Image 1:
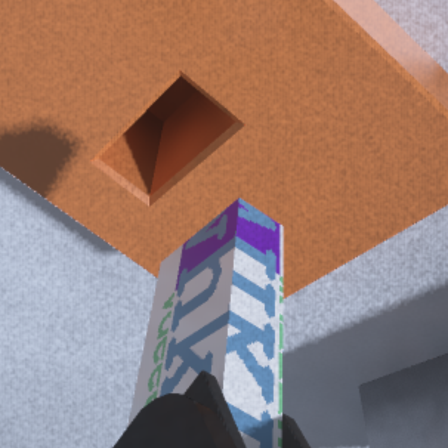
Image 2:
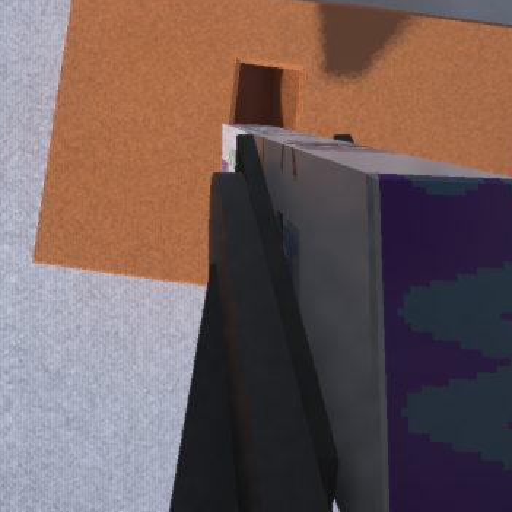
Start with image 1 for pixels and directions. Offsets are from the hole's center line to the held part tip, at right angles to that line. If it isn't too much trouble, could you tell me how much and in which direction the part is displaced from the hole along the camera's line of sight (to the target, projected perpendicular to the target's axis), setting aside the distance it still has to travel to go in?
1 mm toward the camera
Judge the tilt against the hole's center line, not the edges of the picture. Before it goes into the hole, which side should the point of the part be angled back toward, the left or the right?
It should be angled back toward the left.
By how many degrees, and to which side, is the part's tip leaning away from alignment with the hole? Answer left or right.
3 degrees, right
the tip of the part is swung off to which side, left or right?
right
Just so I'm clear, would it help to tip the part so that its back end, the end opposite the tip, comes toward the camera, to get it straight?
Yes
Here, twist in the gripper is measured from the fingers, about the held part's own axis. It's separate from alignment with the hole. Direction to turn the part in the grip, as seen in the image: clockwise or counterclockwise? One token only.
counterclockwise
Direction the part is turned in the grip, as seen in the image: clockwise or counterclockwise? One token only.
clockwise
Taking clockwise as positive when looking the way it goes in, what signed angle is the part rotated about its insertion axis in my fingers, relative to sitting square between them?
2°
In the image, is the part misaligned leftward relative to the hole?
No
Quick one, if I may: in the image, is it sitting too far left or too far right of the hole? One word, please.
right
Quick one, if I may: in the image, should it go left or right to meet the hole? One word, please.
left
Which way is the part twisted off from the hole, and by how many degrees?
Counterclockwise, 5°
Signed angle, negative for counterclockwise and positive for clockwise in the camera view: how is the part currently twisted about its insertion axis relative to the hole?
-5°
